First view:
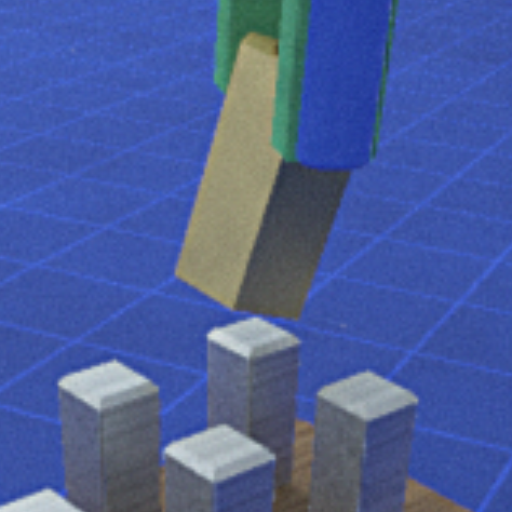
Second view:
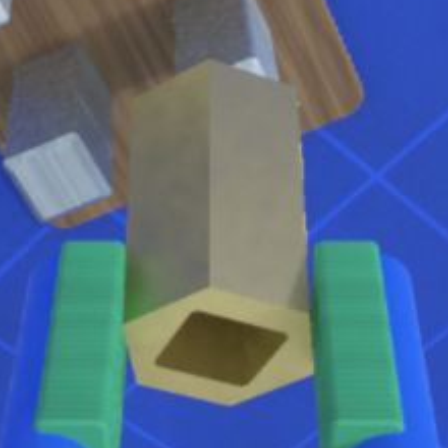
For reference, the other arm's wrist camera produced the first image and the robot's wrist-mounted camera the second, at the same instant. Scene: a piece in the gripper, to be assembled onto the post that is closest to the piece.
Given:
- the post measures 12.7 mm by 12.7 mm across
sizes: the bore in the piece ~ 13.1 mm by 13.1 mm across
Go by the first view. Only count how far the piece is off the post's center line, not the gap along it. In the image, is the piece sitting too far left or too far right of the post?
Left
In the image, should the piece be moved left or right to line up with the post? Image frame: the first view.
Right
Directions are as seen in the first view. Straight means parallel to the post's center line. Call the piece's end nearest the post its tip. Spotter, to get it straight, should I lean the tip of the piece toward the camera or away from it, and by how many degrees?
Away from the camera, 2.1°
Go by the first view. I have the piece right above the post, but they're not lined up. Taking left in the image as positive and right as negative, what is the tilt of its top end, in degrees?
-15.9°
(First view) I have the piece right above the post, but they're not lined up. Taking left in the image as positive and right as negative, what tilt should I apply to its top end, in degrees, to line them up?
15.9°
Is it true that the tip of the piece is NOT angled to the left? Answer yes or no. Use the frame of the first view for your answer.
no
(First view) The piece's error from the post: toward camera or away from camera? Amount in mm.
Toward camera, 4 mm.
